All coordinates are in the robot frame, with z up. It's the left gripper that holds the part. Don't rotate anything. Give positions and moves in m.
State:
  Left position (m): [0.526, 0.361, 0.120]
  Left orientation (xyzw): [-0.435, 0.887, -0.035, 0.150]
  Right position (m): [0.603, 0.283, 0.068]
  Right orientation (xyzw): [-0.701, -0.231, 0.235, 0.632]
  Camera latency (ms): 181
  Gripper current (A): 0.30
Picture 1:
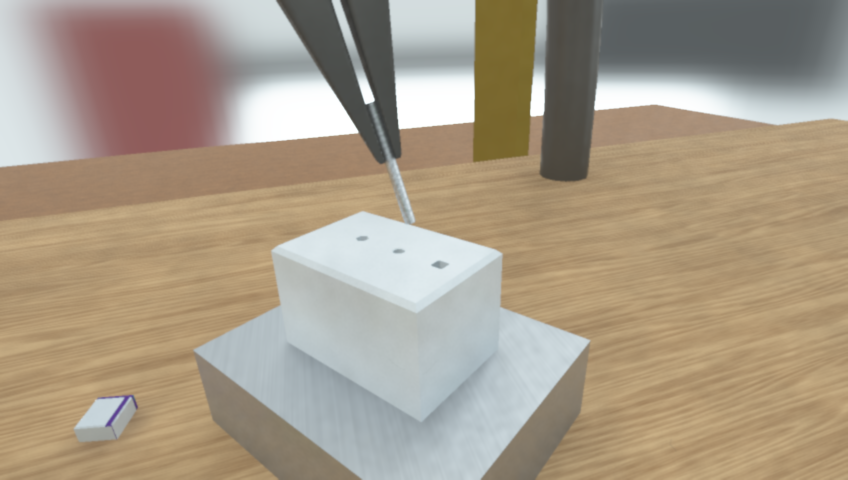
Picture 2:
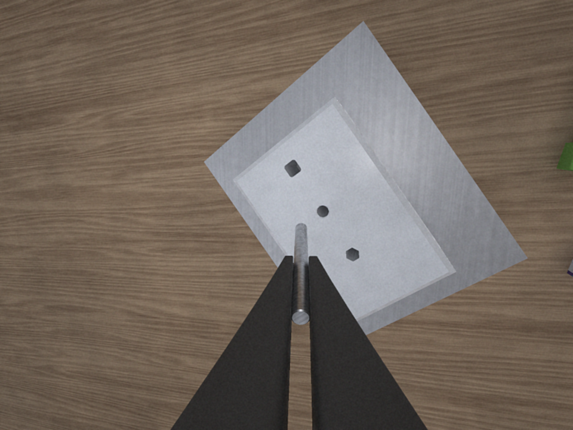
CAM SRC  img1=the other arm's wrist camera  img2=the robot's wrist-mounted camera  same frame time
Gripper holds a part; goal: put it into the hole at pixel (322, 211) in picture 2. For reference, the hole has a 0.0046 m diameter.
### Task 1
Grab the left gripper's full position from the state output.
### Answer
[0.526, 0.361, 0.120]
